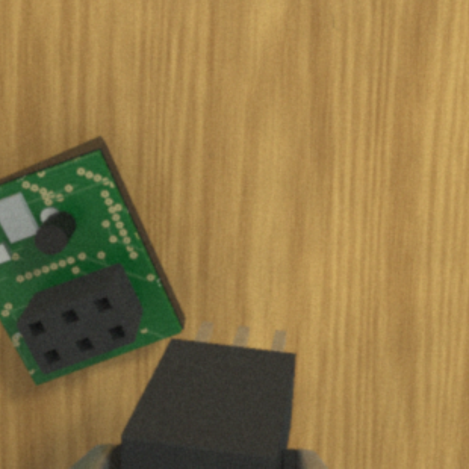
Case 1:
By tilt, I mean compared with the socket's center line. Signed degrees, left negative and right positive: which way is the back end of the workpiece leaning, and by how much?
-11°

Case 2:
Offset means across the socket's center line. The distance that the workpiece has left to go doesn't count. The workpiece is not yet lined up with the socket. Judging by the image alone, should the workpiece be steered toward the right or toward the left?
Toward the left

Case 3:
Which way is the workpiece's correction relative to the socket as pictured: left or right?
Left

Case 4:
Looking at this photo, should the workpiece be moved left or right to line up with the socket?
It should be moved left.

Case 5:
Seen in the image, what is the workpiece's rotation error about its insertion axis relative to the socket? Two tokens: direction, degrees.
clockwise 23

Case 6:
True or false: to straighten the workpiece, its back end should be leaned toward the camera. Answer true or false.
true

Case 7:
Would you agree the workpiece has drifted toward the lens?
Yes

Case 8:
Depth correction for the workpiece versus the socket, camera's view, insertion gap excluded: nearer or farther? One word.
farther

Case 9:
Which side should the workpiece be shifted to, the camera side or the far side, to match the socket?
The far side, 11.2 mm.
